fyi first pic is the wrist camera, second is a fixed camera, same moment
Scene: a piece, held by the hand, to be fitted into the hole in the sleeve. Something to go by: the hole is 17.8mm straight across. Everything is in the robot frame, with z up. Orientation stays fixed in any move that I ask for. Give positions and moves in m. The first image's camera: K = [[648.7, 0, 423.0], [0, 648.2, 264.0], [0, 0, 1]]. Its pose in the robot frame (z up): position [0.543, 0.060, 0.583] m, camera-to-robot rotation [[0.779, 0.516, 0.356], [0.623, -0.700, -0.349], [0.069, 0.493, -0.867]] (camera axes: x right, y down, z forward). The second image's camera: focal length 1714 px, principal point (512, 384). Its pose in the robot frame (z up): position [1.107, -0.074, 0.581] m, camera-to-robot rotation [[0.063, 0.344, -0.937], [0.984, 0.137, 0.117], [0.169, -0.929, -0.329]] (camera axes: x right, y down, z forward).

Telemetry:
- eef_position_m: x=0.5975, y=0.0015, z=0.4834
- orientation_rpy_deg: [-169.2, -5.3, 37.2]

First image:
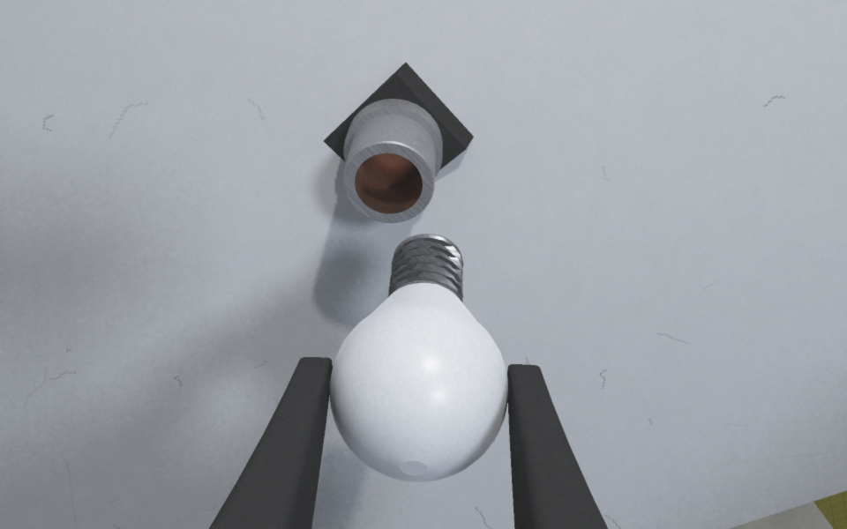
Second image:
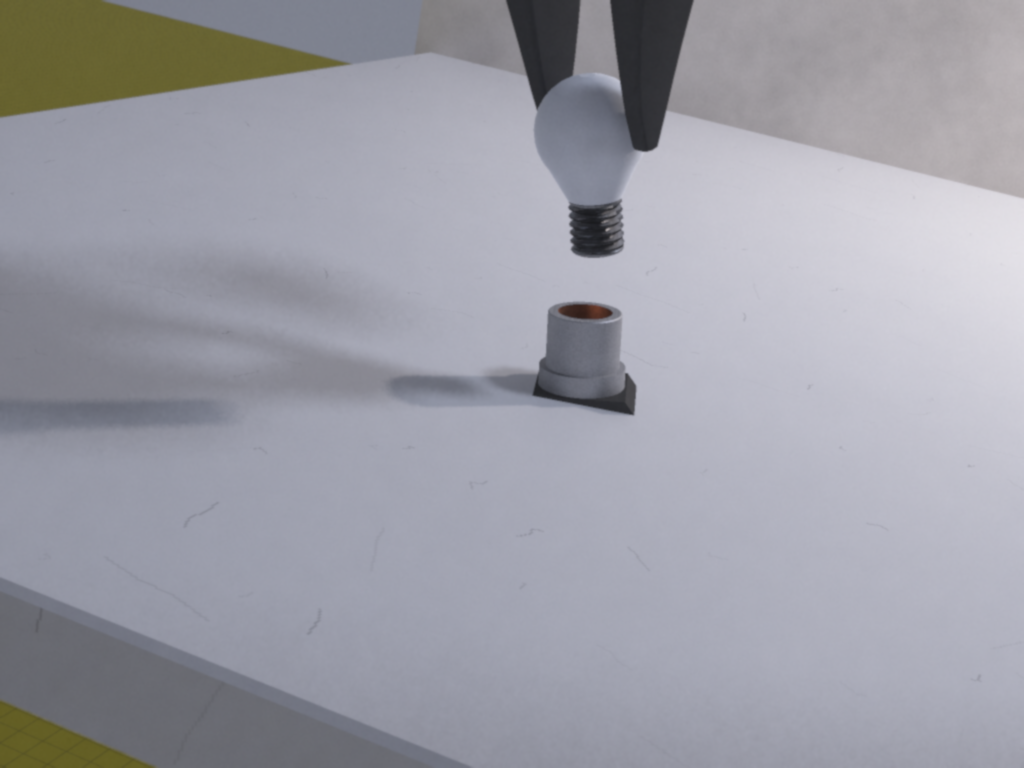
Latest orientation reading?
[-169.2, -5.3, 37.2]

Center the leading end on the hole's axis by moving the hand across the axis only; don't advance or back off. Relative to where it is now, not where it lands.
x=-0.0129, y=-0.0012, z=-0.0004
